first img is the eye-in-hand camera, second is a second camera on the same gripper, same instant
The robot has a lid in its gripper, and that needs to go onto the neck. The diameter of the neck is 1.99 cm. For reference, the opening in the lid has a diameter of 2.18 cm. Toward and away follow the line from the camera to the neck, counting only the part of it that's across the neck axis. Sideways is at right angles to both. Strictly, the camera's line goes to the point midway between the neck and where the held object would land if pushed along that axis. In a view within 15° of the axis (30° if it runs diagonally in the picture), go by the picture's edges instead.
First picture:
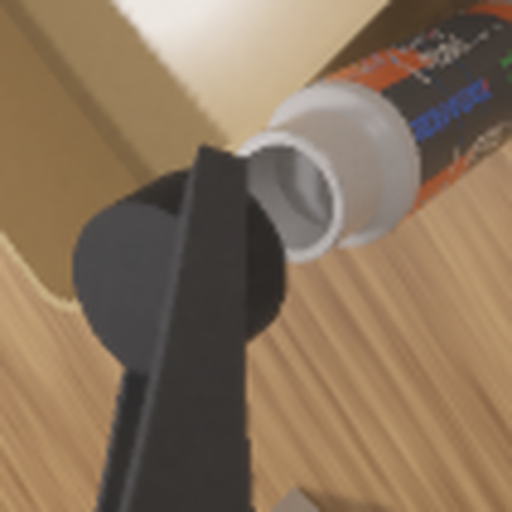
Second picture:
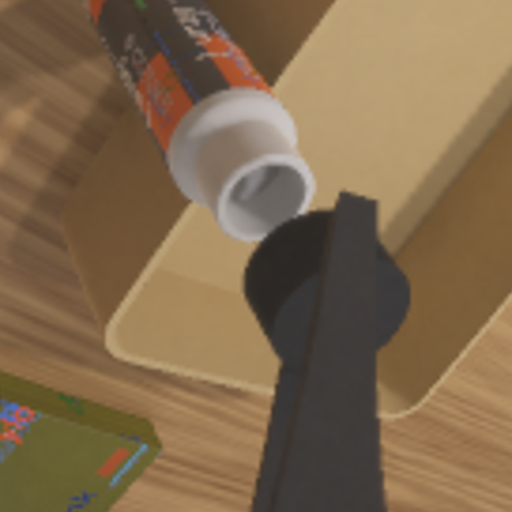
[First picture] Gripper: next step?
Swing the lid's back end 2° toward the top of the picture, pivoting on its leading end. Move the lid 1 mm toward the top of the picture. Then slide it straight on.
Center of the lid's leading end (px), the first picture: (208, 256)
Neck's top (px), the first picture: (284, 198)
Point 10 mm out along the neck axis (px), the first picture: (248, 220)
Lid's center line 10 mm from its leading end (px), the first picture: (167, 285)
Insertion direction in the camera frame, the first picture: [0.47, -0.23, 0.85]
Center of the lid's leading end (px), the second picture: (309, 266)
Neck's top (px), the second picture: (266, 200)
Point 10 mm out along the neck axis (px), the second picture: (287, 232)
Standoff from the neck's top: 21 mm
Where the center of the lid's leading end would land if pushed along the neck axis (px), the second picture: (262, 196)
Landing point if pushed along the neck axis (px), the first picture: (287, 206)

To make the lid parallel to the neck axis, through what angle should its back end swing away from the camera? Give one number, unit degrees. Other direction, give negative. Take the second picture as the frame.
2

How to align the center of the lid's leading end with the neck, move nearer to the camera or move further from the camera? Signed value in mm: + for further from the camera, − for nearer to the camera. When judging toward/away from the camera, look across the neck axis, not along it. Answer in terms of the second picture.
1

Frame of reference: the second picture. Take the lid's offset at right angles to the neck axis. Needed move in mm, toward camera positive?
-1 mm
